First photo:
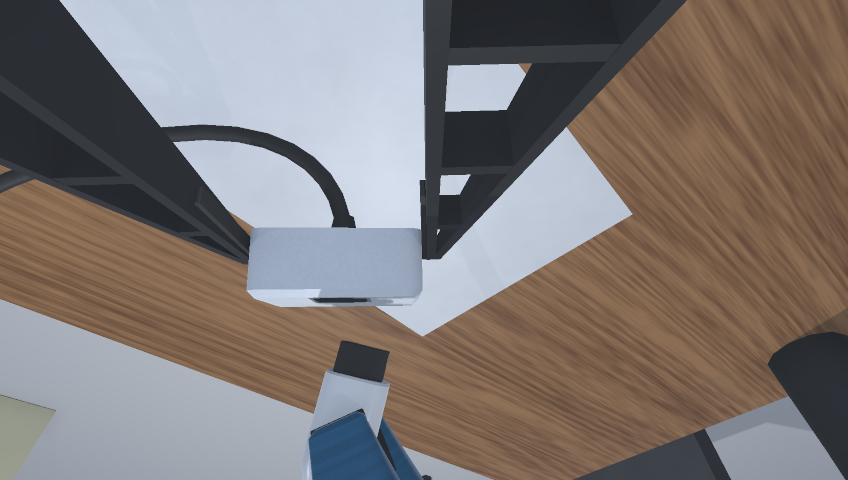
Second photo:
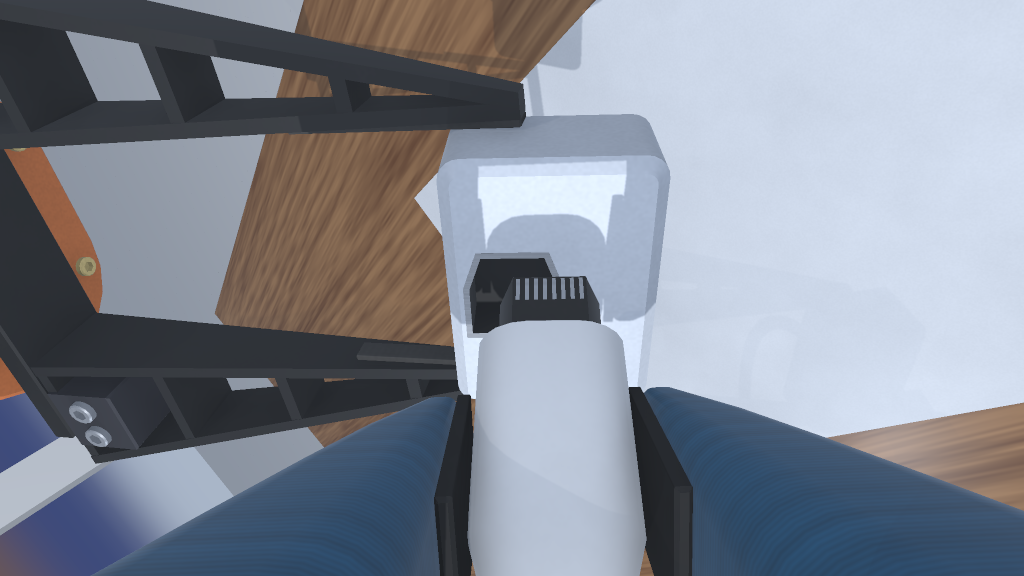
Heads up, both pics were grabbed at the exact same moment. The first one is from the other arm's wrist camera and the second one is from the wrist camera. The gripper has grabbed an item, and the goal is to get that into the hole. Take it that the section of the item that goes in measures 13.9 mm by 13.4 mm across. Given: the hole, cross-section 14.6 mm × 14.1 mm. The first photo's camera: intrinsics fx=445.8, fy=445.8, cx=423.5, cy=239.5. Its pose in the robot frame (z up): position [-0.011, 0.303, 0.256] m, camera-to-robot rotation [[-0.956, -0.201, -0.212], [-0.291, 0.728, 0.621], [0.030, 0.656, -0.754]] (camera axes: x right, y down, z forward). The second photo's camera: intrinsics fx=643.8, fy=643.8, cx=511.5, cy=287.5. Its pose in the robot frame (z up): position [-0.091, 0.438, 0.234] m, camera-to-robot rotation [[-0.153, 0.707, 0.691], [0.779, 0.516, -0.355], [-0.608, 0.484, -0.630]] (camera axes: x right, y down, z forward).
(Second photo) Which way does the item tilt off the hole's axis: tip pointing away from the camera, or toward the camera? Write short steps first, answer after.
If it were straight, the item would be seen about 37° from end-on
It's seen about 51° from end-on
Its back end leans 51 - 37 = 14° away from the camera, so its tip points toward the camera
Final answer: Toward
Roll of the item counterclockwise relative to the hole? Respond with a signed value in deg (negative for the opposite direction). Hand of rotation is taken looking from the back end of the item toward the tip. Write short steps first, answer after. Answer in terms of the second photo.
Across its tip, its midline runs from (500,310) to (598,308)
Matched to the hole, that would run from (500,310) to (598,309)
So it's rolled about 1° counterclockwise
Final answer: 1
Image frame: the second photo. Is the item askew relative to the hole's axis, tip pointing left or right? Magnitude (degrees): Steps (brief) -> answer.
Tip at (549,309)
30 mm back along its center line: (555,528)
If it were straight, that would be at (555,490)
The difference has a component of 1.9 px right
At about 9.77 px/mm, that's 1.9 / 9.77 = 0.2 mm
Its back end leans asin(0.2 / 30) = 0° that way
Final answer: 0°
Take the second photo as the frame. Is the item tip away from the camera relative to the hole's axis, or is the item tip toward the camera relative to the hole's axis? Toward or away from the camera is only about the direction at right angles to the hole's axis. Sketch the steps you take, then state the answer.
The second photo: tip at (549,309), hole at (513,297)
The first photo: tip at (366,346), hole at (341,300)
Let g be the gap along the axis, d the offset away from the second photo's camera, and s the offset to the right in the second photo
s ≈ 5.3 mm
In the second photo it looks 1.5 mm out along the axis: 0.58 g + 0.81 d - 0.04 s = 1.5
In the first photo it looks 13.3 mm out along the axis: 1.0 g + 0.01 d + 0.09 s = 13.3
Solving: g = 12.9 mm, d = -7.1 mm
Final answer: Toward
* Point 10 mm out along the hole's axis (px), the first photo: (340,335)
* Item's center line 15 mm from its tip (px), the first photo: (353,398)
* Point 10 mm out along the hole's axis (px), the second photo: (512,336)
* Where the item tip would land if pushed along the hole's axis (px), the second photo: (547,259)
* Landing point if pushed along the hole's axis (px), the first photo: (367,301)
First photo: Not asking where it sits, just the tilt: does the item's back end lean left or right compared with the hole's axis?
Left
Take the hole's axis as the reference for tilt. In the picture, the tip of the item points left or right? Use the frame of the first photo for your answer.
right
